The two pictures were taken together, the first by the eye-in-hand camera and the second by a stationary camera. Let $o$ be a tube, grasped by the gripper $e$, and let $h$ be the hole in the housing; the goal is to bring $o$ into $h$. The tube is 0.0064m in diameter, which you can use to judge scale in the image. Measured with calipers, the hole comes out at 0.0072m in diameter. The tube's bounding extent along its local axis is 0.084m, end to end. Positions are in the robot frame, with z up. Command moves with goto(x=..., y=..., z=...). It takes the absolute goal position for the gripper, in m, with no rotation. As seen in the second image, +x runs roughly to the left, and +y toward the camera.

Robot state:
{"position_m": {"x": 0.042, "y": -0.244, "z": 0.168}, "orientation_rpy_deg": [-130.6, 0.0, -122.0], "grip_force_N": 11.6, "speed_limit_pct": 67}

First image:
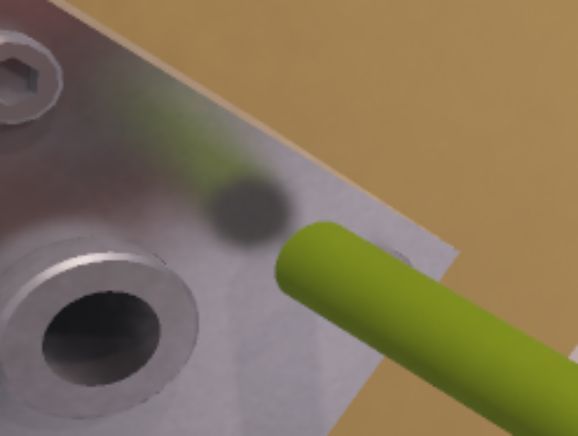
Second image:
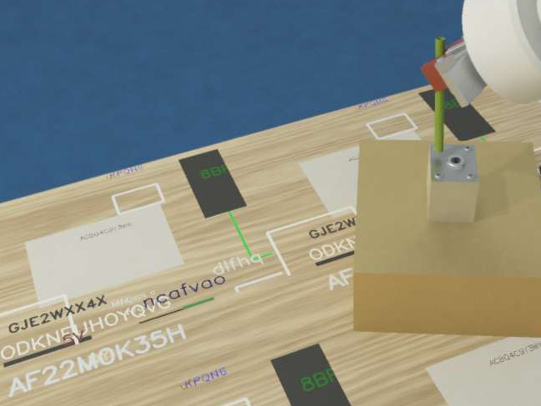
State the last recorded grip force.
11.6 N
